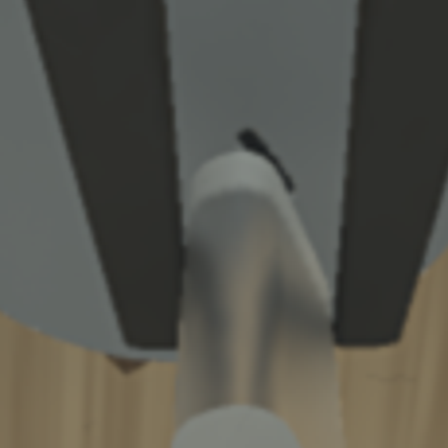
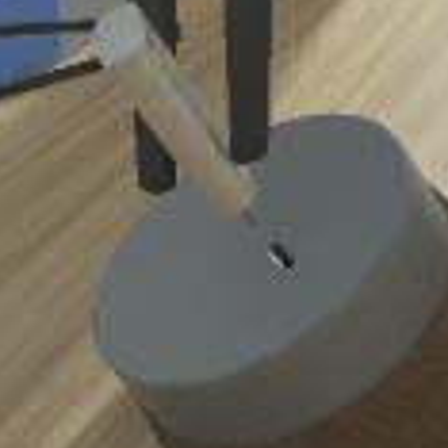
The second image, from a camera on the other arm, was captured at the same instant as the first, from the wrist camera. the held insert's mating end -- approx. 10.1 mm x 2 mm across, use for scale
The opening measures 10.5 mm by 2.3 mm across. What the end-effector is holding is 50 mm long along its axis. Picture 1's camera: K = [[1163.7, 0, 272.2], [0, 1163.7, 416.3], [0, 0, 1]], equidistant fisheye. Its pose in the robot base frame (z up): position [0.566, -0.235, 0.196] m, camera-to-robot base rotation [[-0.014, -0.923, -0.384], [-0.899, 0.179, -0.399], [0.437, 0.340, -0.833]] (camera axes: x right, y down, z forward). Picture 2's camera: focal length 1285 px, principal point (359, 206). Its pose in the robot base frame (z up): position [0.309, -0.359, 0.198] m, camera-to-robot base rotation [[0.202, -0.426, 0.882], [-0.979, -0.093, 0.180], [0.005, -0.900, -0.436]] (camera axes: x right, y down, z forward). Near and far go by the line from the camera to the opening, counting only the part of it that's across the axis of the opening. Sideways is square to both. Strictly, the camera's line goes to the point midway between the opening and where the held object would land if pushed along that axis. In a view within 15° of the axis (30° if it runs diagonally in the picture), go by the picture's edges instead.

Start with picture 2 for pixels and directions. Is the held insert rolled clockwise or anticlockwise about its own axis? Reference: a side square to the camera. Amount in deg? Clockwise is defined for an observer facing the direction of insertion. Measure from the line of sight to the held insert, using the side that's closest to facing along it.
Hard to tell from this view: somewhere between 28 degrees clockwise and 5 degrees anticlockwise. I'd look again from closer, or from another side.
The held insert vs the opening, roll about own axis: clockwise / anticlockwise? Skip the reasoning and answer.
Clockwise
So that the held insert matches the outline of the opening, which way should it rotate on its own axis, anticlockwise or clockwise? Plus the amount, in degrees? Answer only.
12 degrees anticlockwise
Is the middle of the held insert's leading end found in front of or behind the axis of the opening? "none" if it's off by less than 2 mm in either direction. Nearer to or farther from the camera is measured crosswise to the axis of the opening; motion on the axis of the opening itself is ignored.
none
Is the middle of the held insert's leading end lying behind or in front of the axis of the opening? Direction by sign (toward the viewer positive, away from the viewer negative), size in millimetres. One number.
-1.6
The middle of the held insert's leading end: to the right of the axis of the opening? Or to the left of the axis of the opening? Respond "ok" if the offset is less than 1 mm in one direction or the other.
ok
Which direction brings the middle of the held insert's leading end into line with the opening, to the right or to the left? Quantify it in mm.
0.1 mm right
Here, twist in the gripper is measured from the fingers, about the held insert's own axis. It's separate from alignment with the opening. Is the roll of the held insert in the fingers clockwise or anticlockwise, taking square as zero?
Anticlockwise
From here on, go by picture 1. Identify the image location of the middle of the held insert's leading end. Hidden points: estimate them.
(260, 199)
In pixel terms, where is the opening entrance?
(266, 164)
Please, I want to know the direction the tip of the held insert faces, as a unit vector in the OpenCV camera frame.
[-0.02, -0.64, 0.77]
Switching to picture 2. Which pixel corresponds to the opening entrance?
(281, 255)
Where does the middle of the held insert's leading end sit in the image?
(252, 216)
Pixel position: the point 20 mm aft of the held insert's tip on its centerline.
(202, 147)
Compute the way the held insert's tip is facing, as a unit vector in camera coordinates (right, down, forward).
[0.45, 0.69, 0.57]
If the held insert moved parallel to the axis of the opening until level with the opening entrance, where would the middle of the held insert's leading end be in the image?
(278, 251)
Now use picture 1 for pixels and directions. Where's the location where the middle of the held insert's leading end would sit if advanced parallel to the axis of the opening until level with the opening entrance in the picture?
(258, 155)
